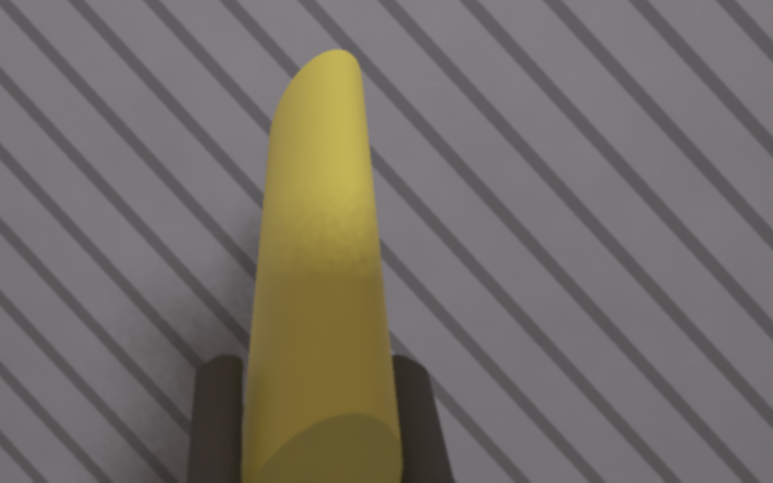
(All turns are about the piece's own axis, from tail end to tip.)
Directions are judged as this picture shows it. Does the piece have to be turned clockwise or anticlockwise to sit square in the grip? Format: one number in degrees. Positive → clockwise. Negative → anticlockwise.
-21
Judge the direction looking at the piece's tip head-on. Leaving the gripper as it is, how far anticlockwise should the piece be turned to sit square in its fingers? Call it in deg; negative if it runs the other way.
-21
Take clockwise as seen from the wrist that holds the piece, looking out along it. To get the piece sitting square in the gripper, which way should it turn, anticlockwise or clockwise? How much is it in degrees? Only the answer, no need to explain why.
Anticlockwise, 21 degrees
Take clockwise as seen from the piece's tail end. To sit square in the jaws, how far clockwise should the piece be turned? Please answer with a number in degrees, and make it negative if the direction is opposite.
-21
